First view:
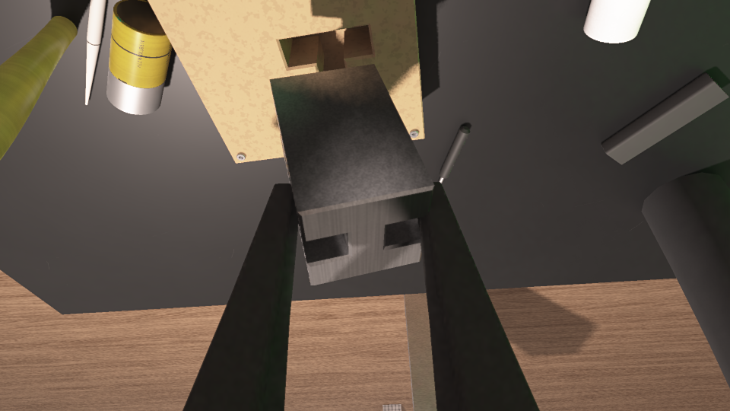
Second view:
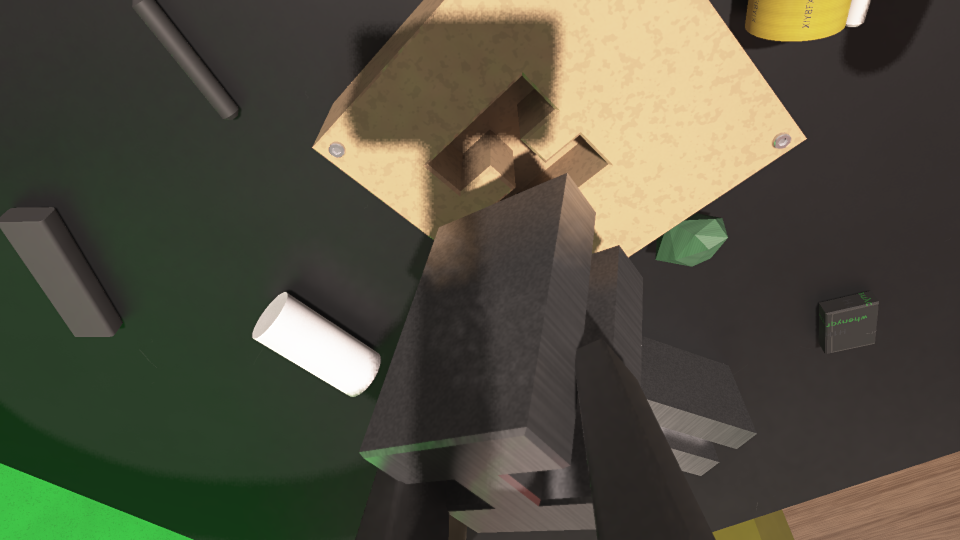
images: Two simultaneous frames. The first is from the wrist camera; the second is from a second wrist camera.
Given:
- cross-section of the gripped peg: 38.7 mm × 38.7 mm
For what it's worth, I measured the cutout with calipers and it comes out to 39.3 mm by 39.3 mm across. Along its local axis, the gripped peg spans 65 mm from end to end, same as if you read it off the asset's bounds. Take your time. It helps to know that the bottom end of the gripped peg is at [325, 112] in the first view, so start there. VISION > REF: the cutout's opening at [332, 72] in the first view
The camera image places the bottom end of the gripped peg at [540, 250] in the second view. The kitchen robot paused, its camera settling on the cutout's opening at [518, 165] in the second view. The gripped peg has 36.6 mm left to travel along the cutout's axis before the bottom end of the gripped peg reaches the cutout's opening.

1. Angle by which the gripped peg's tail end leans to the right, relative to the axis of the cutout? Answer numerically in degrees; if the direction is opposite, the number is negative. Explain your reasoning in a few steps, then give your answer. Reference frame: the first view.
Leading end at [325, 112]
50 mm back along its center line: [356, 206]
If it were straight, that would be at [319, 210]
The difference has a component of 36.2 px to the right
At about 3.07 px/mm, that's 36.2 / 3.07 = 11.8 mm
Its tail end leans asin(11.8 / 50) = 14° that way, so its leading end points to the left
Final answer: 14
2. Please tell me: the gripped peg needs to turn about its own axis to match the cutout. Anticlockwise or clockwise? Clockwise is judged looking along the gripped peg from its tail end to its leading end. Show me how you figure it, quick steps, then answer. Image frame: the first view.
Across its leading end, its midline runs from [279, 120] to [370, 105]
Matched to the cutout, that would run from [281, 126] to [370, 99]
So it's rolled about 9° clockwise
Final answer: anticlockwise
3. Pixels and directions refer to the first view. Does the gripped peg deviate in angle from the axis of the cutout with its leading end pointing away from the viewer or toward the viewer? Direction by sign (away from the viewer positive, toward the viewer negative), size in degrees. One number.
2
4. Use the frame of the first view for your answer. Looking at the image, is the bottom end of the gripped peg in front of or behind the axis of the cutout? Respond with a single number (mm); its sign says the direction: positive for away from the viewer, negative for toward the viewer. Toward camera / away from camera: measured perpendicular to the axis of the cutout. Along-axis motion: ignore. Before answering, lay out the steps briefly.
The first view: leading end at [325, 112], cutout at [332, 72]
The second view: leading end at [540, 250], cutout at [518, 165]
Let g be the gap along the axis, d the offset away from the first view's camera, and s the offset to the right in the first view
s ≈ -1.9 mm
In the first view it looks 15.4 mm out along the axis: 0.55 g + 0.83 d + 0.01 s = 15.4
In the second view it looks 22.3 mm out along the axis: 0.5 g - 0.8 d + 0.34 s = 22.3
Solving: g = 36.7 mm, d = -5.7 mm
Final answer: -5.7
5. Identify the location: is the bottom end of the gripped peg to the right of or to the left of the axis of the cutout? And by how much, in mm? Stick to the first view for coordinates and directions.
1.9 mm left
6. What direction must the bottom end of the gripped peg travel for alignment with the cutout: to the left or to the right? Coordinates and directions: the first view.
right
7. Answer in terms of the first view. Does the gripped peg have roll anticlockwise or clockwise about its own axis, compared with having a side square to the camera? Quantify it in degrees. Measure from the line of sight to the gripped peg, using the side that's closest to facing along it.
11° clockwise
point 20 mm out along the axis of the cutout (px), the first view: [331, 99]
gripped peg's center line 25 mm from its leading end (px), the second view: [527, 326]
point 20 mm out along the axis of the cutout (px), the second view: [521, 202]
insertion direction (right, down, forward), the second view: [0.01, -0.64, 0.76]
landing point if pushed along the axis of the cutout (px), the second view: [532, 177]
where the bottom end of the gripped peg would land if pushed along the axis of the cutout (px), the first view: [328, 61]
